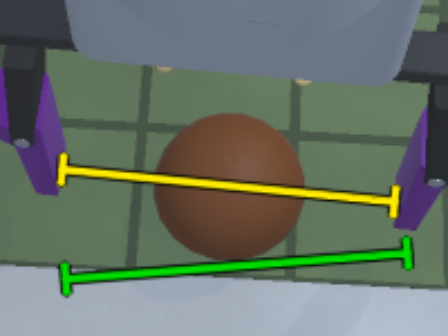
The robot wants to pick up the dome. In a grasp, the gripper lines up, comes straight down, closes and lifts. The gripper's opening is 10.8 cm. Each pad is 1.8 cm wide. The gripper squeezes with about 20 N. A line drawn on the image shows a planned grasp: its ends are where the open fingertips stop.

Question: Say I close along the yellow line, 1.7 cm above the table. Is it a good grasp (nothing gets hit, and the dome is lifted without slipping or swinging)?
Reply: No
